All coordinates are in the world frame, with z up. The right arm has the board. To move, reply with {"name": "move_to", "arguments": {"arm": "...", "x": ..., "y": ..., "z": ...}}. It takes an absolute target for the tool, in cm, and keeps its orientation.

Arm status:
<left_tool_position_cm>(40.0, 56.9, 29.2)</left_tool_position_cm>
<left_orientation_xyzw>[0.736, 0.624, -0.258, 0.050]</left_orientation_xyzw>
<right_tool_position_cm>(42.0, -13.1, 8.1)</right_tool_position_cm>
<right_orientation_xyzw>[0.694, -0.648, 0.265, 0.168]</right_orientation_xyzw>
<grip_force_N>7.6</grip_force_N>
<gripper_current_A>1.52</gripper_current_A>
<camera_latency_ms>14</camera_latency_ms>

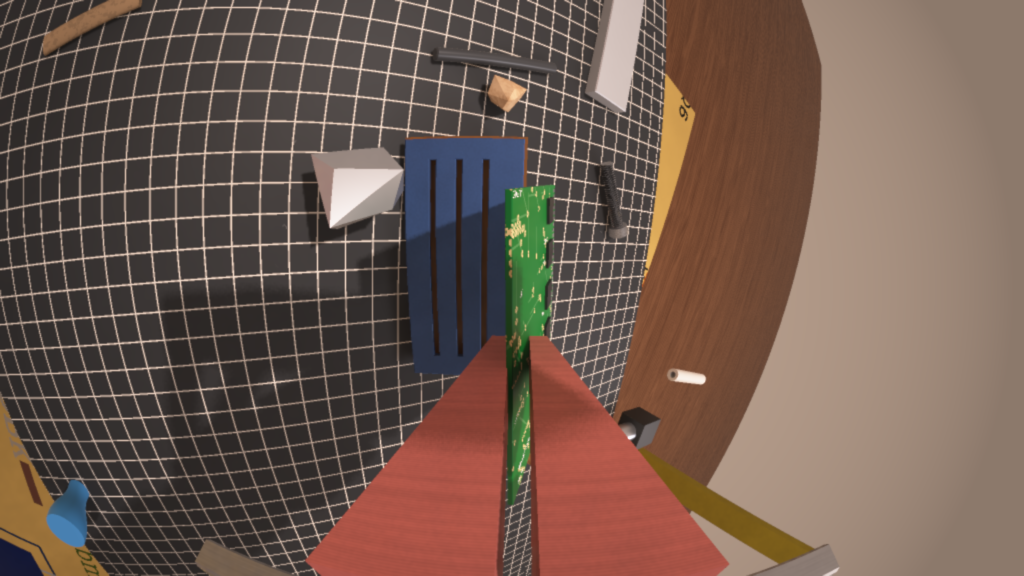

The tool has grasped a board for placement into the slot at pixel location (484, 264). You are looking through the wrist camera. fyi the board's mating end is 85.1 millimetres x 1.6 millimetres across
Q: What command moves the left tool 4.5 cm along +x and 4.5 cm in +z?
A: {"name": "move_to", "arguments": {"arm": "left", "x": 44.5, "y": 56.9, "z": 33.7}}
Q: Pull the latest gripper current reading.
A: 1.52 A
